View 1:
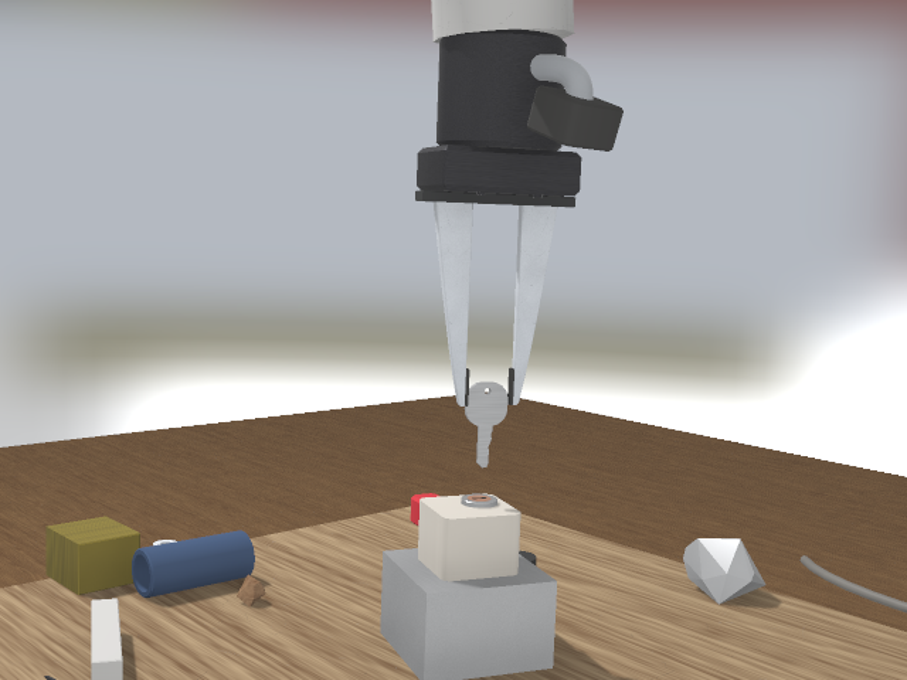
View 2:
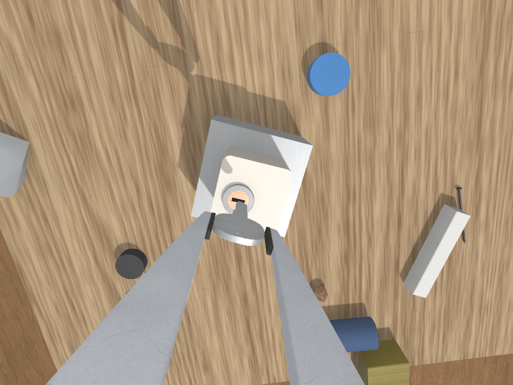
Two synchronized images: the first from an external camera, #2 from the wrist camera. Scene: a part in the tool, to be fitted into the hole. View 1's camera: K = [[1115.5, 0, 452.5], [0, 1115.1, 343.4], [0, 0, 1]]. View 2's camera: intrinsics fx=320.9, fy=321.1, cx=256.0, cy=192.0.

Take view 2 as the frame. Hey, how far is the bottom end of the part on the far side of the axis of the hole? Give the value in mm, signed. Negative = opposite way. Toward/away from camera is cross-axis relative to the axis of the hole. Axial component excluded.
-5.3
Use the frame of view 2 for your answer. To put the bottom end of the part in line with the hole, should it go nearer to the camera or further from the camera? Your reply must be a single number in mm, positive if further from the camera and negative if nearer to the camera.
+5.3
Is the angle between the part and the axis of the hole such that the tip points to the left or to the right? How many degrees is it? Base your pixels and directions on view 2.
0 degrees
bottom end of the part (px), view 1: (483, 467)
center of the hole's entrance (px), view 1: (479, 498)
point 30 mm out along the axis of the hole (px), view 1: (481, 449)
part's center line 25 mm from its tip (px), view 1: (485, 425)
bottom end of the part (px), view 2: (240, 203)
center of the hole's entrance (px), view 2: (238, 200)
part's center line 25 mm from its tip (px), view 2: (239, 218)
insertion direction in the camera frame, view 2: [-0.03, -0.30, 0.95]
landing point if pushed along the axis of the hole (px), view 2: (240, 193)
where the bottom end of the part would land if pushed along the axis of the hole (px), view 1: (482, 500)
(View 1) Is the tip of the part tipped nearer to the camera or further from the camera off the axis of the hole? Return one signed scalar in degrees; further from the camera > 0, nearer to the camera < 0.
0
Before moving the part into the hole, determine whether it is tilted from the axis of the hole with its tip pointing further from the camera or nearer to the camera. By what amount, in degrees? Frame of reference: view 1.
0 degrees
